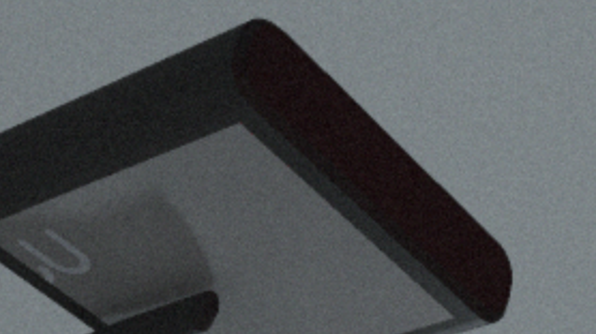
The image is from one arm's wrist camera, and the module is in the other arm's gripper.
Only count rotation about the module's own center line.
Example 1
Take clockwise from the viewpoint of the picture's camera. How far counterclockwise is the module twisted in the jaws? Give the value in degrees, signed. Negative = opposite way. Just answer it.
-19
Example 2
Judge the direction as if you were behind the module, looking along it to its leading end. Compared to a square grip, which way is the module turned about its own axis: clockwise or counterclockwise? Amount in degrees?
19 degrees counterclockwise
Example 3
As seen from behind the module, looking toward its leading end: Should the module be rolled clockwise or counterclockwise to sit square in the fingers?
clockwise
